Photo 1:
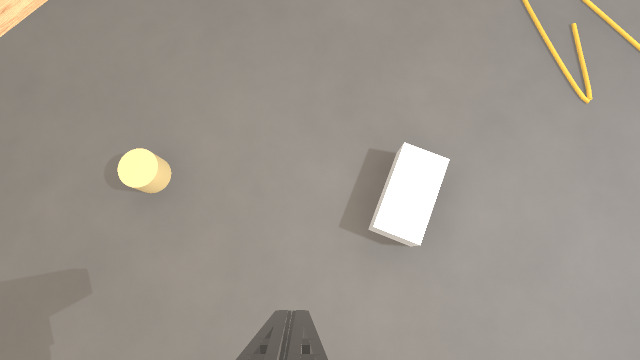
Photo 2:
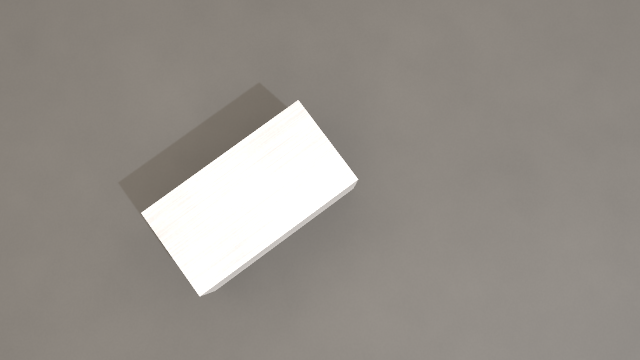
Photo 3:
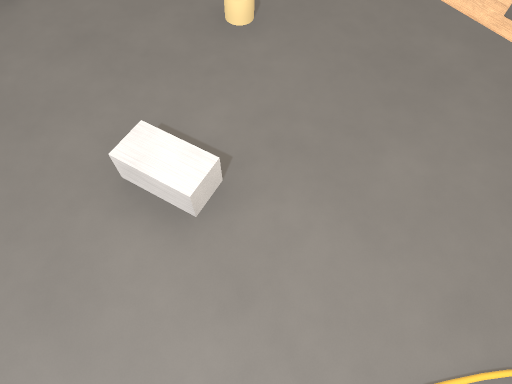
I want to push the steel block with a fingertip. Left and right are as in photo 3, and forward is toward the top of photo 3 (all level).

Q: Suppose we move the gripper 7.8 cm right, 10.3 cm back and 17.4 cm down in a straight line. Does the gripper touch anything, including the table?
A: Yes.
